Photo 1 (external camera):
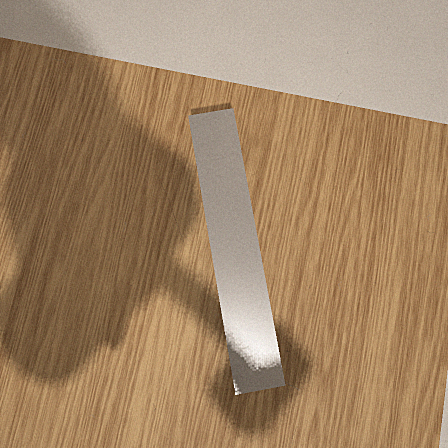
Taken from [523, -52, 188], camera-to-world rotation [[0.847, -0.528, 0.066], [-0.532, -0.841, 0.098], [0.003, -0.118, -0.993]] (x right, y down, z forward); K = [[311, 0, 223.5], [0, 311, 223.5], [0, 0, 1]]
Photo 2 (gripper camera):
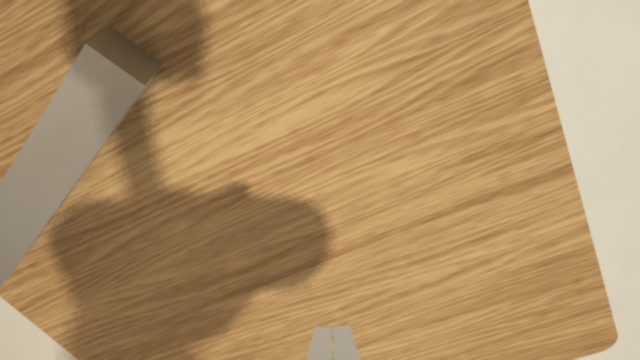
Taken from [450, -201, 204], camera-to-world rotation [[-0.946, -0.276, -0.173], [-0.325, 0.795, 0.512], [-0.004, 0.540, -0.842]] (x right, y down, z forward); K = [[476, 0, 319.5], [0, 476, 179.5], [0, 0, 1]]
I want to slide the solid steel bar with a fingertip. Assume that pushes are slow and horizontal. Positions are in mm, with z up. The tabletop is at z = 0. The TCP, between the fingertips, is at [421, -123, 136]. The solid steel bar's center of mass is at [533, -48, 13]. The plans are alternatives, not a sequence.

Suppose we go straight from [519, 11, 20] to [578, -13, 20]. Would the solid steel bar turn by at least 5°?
Yes

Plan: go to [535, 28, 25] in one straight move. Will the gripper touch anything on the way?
No

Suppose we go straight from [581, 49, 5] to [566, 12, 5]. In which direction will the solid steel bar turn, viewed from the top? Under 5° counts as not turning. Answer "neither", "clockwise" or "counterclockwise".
neither

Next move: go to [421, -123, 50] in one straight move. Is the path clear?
Yes

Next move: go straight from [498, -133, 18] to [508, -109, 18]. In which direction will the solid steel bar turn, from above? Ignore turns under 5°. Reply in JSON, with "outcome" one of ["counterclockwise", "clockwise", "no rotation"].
{"outcome": "no rotation"}

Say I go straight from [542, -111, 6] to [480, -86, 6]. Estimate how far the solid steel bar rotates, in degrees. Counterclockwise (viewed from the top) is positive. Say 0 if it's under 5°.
-33

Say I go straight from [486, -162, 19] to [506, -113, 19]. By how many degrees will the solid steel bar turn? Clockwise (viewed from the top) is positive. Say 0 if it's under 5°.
0

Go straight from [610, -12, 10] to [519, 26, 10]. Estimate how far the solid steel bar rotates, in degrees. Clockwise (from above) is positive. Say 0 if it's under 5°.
-35

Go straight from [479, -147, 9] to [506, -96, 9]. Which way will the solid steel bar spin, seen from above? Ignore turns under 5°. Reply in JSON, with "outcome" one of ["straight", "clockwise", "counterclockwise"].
{"outcome": "straight"}

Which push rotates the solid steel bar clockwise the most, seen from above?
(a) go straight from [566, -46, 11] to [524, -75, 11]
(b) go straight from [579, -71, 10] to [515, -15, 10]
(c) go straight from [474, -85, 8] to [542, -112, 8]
(a)
